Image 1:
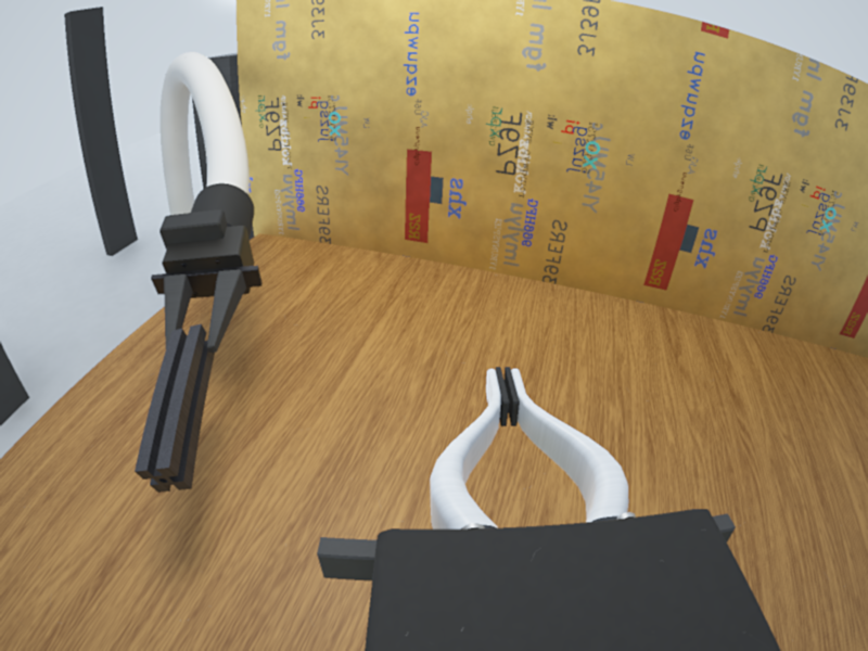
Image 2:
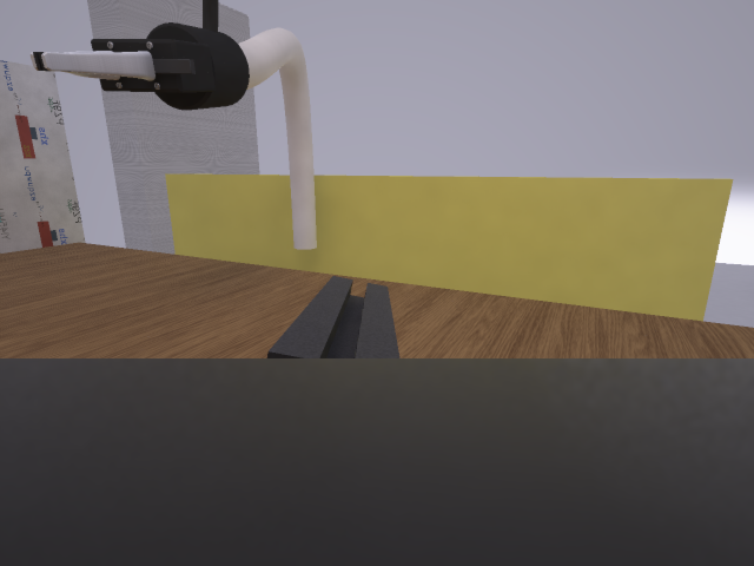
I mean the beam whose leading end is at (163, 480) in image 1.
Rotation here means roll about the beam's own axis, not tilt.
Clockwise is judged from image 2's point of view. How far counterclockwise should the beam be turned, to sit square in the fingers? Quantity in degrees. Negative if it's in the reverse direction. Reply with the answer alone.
11
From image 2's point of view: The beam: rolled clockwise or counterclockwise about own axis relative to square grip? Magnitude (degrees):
11 degrees clockwise
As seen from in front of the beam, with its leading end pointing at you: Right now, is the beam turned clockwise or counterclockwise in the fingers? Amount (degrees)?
11 degrees counterclockwise
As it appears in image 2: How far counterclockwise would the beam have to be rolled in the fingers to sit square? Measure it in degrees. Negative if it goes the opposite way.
11
